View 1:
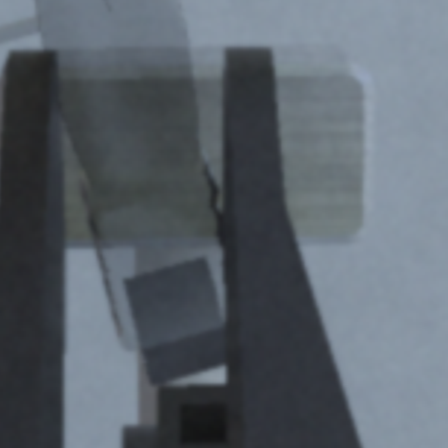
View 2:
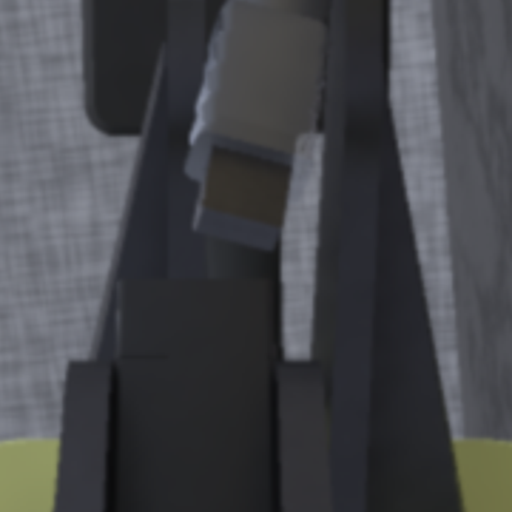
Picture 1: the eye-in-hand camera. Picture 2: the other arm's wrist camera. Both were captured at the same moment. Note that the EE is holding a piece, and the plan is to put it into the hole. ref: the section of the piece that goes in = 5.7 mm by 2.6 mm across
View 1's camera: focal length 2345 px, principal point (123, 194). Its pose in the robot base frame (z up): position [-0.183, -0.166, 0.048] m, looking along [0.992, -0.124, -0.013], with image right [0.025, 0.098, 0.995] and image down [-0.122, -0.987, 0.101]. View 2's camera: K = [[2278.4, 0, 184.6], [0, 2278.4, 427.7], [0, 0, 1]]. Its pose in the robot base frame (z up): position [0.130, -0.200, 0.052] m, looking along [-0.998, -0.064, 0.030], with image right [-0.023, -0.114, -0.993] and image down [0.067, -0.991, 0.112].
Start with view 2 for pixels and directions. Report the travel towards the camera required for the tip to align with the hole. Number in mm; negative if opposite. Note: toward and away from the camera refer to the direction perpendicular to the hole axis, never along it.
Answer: 0.3

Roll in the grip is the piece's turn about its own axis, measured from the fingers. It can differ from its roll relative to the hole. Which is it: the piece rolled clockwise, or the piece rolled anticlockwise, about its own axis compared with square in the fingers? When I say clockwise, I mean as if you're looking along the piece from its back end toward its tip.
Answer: anticlockwise

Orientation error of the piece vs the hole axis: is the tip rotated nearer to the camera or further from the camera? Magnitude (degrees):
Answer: further, 3°

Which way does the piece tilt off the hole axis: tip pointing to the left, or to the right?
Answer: left

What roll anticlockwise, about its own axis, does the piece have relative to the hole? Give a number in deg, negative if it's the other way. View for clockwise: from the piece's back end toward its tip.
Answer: 14
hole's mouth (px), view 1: (225, 423)
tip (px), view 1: (186, 362)
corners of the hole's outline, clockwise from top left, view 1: (179, 403), (270, 402), (272, 442), (180, 443)
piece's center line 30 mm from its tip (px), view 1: (119, 57)
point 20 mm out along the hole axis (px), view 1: (230, 253)
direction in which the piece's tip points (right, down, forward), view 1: [0.15, 0.65, 0.74]
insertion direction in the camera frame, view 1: [0.02, 0.62, 0.78]
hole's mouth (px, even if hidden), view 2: (195, 314)
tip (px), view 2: (237, 229)
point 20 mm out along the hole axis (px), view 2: (196, 108)
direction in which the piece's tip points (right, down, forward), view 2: [-0.14, 0.78, -0.61]
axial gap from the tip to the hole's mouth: 8.1 mm
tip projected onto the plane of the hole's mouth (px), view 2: (238, 317)
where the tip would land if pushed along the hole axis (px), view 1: (186, 426)

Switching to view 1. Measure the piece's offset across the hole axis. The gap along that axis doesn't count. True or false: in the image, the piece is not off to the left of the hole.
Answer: False

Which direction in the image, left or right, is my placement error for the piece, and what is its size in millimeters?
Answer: Left, 2.8 mm
